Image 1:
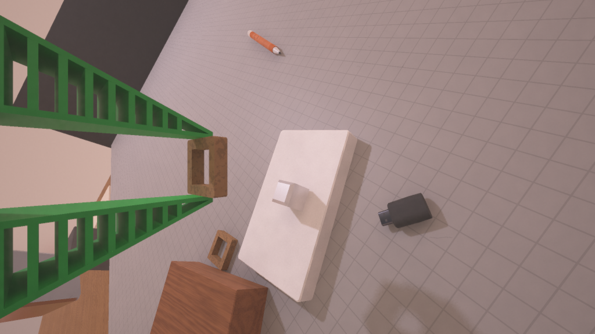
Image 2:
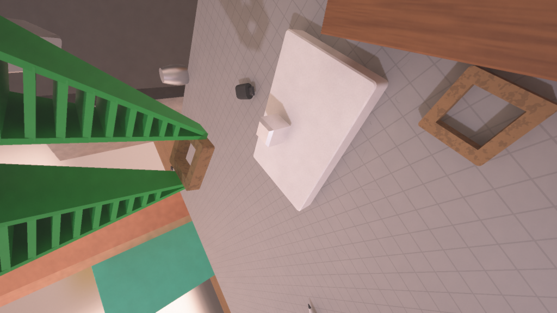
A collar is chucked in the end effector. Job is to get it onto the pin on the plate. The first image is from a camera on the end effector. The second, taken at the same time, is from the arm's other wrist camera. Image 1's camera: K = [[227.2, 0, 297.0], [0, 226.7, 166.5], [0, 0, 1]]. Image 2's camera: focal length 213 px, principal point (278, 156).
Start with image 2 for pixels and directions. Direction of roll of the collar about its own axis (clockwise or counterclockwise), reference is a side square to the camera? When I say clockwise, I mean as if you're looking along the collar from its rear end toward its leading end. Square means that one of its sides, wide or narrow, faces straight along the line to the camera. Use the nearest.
Clockwise

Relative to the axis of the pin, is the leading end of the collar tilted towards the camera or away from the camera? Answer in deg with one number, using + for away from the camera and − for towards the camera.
12

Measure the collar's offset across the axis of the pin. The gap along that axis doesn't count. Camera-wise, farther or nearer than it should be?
Nearer

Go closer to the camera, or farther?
Farther.

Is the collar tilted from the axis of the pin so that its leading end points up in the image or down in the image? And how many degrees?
15° down

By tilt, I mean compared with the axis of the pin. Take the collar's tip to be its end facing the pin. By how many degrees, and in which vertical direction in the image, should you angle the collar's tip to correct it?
15° up

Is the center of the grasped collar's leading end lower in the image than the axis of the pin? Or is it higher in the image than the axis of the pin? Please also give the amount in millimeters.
2.6 mm lower

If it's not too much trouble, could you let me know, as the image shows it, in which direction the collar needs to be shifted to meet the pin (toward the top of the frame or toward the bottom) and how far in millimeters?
Toward the top of the frame, 2.6 mm

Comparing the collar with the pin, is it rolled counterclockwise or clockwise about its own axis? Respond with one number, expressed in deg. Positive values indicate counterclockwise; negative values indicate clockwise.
7

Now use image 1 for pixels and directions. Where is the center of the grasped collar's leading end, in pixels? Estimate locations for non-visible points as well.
(212, 166)

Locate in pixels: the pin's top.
(281, 191)

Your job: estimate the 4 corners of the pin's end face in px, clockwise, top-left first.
(278, 182), (290, 184), (284, 202), (272, 198)

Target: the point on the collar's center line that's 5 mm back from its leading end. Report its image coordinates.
(203, 166)

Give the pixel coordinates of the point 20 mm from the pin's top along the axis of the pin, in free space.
(258, 183)

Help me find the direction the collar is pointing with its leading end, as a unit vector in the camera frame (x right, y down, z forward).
[0.66, 0.00, 0.75]

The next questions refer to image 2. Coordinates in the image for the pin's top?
(262, 132)

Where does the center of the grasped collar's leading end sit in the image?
(196, 154)

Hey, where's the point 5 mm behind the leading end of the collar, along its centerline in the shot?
(187, 154)

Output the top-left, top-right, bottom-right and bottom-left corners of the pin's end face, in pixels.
(259, 121), (269, 131), (265, 144), (256, 134)

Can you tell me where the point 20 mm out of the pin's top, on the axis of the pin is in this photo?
(237, 139)

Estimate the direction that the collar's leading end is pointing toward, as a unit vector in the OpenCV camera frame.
[0.66, 0.00, 0.75]

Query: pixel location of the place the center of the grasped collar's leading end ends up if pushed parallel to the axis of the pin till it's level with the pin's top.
(264, 136)

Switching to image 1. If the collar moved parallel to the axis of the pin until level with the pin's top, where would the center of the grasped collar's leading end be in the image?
(277, 190)
